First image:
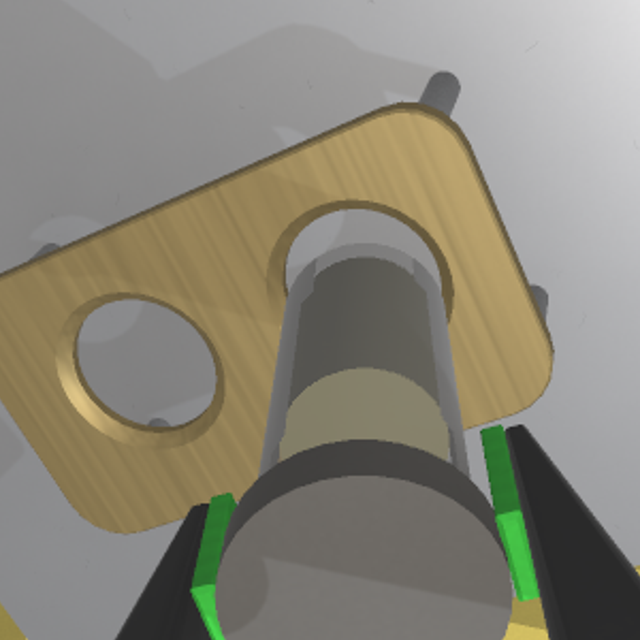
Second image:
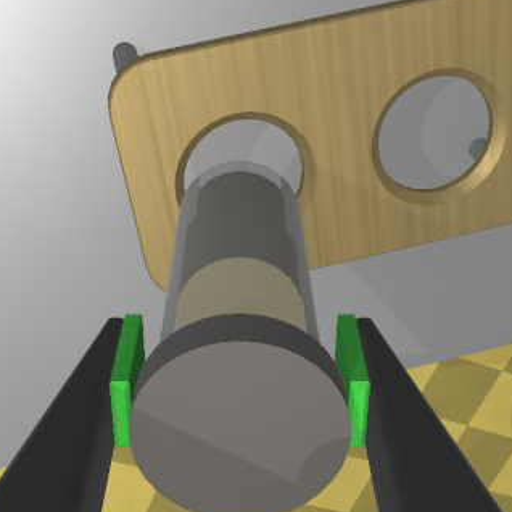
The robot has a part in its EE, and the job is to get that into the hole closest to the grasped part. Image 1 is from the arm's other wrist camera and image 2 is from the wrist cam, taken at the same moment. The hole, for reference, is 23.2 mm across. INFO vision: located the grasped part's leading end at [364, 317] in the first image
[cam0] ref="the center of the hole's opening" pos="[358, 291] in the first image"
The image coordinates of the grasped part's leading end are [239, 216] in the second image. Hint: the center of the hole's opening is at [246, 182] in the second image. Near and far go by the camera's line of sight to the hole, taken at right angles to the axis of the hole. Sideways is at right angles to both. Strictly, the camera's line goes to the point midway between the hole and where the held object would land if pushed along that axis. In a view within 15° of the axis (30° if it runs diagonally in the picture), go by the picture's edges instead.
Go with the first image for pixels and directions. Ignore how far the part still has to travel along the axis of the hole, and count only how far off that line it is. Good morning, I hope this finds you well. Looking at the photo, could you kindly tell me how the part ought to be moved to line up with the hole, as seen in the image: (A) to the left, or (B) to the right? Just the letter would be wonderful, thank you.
A

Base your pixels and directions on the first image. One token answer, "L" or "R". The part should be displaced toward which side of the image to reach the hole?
L

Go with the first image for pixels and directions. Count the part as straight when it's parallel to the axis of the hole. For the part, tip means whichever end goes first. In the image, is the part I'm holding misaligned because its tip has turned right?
No

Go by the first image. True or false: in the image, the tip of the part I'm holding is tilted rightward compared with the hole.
False

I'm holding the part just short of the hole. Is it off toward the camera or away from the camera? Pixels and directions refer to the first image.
It's off toward the camera.

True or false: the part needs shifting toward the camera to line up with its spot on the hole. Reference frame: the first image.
False

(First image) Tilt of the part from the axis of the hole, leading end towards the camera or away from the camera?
away

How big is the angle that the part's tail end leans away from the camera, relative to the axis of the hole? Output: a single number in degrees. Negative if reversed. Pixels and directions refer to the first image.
-6
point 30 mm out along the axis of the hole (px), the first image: [314, 392]
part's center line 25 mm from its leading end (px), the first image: [364, 403]
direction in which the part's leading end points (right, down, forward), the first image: [0.00, -0.50, 0.87]
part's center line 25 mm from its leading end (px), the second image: [239, 282]
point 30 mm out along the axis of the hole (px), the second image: [281, 252]
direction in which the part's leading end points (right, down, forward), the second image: [0.00, -0.50, 0.87]
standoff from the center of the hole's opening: 13 mm
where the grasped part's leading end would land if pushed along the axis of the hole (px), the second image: [227, 189]
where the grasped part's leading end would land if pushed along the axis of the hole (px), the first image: [380, 279]
